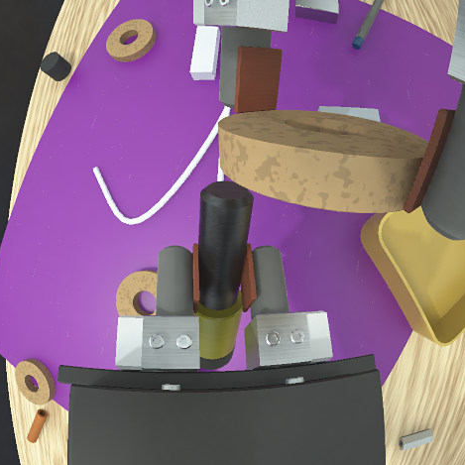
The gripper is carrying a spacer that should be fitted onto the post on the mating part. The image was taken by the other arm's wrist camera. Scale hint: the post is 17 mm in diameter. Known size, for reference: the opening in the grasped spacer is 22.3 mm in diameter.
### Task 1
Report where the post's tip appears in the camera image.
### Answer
(227, 189)
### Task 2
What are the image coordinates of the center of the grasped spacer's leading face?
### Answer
(324, 165)
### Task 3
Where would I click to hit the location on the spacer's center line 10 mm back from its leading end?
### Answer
(327, 128)
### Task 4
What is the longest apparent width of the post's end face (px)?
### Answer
42 px
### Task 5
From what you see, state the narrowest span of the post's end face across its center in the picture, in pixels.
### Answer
18 px
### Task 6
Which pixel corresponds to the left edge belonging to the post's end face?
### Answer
(207, 186)
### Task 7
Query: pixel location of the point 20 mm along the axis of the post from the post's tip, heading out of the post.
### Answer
(232, 127)
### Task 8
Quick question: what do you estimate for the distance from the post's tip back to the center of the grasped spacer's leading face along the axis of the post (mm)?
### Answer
15.2 mm
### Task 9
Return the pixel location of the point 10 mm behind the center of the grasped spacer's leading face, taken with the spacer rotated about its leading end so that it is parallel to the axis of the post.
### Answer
(331, 129)
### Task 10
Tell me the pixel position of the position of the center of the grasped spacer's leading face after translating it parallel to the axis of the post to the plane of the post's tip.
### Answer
(312, 214)
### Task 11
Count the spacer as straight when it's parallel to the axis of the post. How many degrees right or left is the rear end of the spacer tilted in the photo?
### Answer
6° left.
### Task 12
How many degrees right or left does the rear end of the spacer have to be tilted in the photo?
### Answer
6° right.
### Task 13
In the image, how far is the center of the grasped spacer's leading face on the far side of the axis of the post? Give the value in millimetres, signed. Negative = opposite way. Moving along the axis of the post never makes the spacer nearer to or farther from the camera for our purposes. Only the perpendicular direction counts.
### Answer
-6.0
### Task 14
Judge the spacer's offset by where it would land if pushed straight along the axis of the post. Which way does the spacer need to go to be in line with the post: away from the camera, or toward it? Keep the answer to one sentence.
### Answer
It needs to go away from the camera.
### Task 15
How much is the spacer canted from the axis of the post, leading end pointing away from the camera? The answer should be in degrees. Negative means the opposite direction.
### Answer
-2
